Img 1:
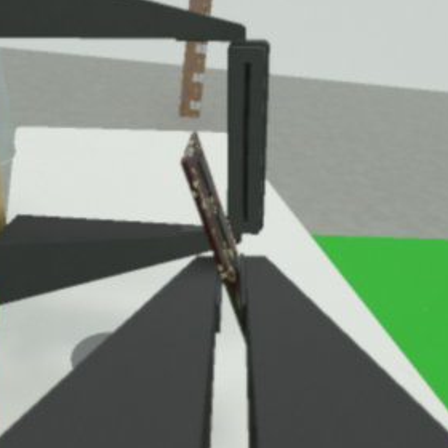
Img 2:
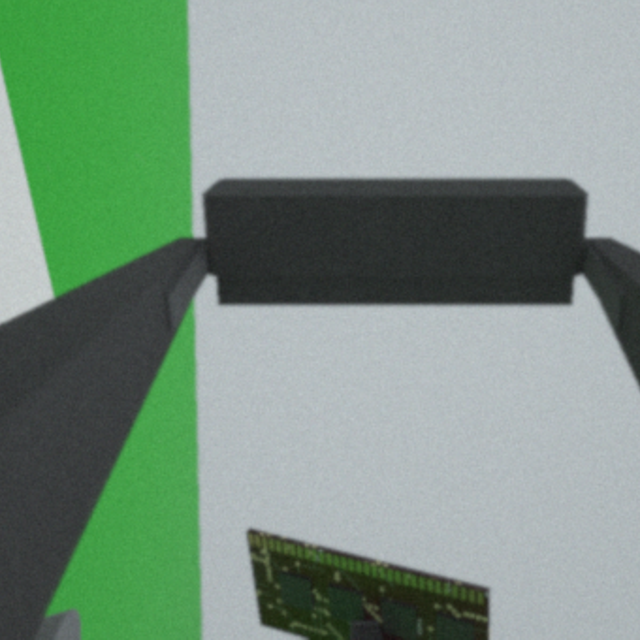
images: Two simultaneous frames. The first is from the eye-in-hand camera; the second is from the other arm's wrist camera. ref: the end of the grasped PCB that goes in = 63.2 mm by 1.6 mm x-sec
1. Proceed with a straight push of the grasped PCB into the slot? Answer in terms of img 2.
No. Tilt the grasped PCB's back end 3 degrees to the left and 4 degrees nearer to the camera, pivoting on its leading end. Turn it 18 degrees clockwise, as seen from its back end. Move the grasped PCB 8.4 mm to the right. Then guide it straight in.

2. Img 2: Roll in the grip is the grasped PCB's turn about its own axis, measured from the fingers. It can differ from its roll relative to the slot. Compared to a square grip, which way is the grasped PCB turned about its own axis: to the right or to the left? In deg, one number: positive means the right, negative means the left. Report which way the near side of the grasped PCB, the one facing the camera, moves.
-18
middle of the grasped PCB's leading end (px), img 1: (230, 238)
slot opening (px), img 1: (245, 147)
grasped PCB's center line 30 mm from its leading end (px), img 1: (230, 286)
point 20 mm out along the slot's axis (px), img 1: (242, 161)
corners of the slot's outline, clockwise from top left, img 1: (244, 64), (250, 64), (246, 221), (241, 221)
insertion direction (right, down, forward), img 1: [0.07, -0.38, 0.92]
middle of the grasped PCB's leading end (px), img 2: (361, 557)
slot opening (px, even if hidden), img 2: (395, 293)
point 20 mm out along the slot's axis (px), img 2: (395, 375)
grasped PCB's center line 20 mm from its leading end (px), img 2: (366, 618)
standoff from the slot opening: 69.3 mm
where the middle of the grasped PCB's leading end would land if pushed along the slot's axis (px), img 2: (357, 293)
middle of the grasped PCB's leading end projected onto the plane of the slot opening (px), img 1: (245, 168)
